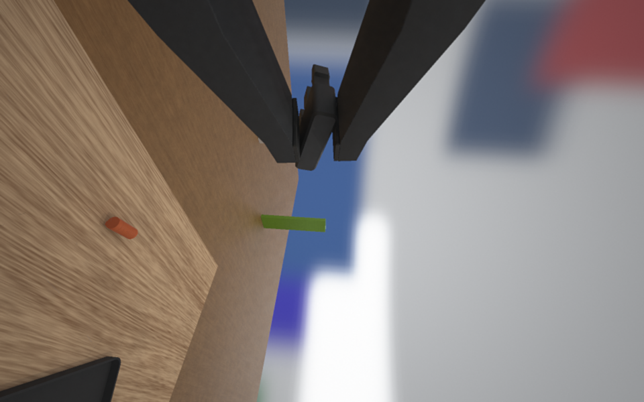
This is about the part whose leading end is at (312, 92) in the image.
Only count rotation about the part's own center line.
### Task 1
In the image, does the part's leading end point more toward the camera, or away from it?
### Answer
away
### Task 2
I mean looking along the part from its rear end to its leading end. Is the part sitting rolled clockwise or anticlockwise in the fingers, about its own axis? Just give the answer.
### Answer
clockwise
